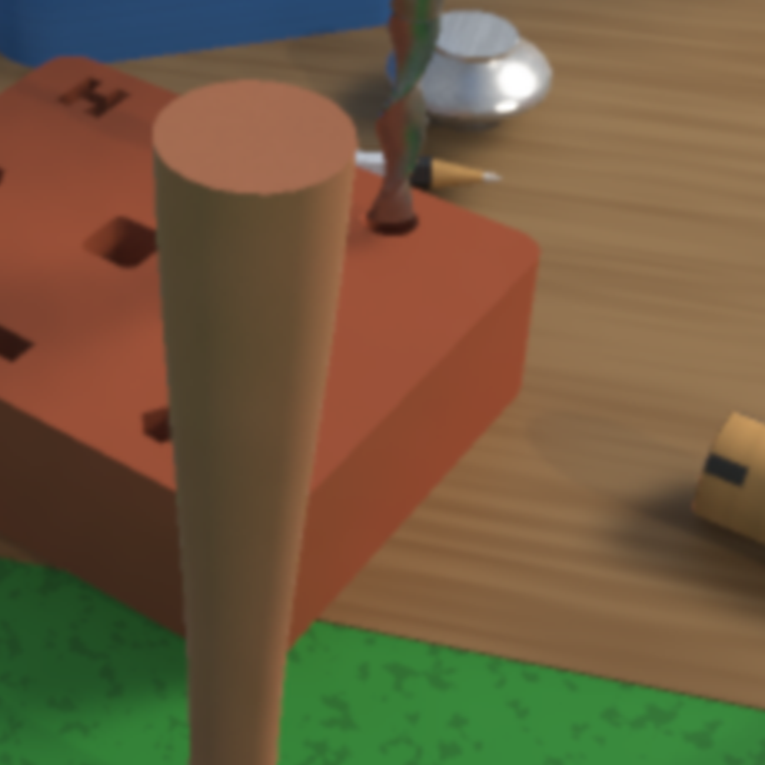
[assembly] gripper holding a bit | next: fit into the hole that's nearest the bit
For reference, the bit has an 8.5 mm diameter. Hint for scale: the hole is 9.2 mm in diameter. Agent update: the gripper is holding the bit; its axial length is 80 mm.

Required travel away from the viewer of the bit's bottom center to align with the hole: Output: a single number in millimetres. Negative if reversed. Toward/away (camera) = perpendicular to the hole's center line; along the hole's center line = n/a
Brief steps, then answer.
Bottom at (389, 215), hole at (390, 219)
Gap along the axis ≈ 3.3 mm
Pushed straight in, it lands at (388, 230)
Its miss has a component of 11.2 px toward the viewer
Scale that way ≈ 3.36 px/mm
Offset = 11.2 / 3.36 = 3.3 mm
Answer: 3.3

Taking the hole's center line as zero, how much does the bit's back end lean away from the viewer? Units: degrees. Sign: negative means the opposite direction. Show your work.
If it were straight, the bit would be seen about 54° from end-on
It's seen about 48° from end-on
Its back end leans 54 - 48 = 6° toward the viewer, so its bottom points away from the viewer
Answer: -6
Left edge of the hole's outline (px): (364, 217)
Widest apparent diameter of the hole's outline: 53 px
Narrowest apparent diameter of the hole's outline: 30 px
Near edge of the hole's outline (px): (389, 235)
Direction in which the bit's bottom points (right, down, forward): [-0.01, 0.76, 0.65]
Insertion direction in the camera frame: [0.01, 0.83, 0.56]
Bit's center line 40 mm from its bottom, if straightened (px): (406, 15)
